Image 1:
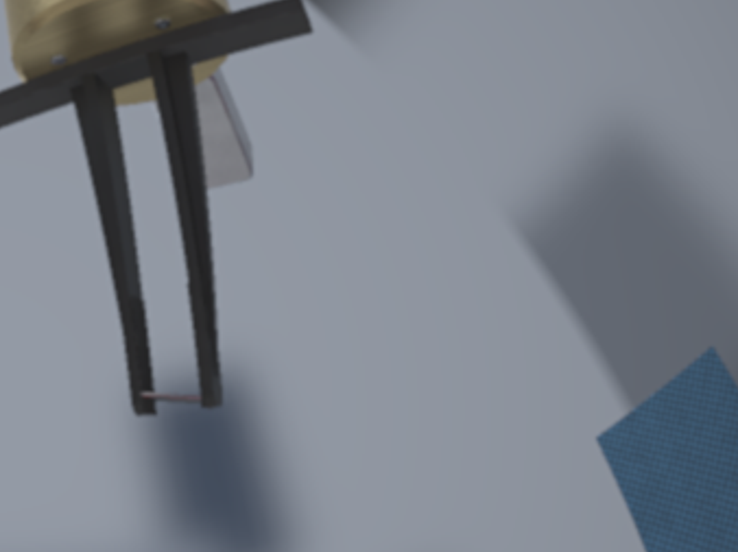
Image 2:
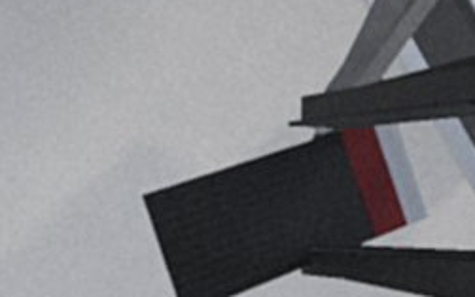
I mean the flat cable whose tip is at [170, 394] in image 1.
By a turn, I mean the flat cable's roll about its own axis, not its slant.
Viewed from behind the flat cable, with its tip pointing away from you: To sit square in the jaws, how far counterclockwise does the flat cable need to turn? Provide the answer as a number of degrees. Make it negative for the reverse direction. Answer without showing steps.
-9
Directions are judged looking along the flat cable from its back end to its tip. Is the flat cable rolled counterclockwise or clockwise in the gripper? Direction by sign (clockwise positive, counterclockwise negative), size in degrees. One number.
-9
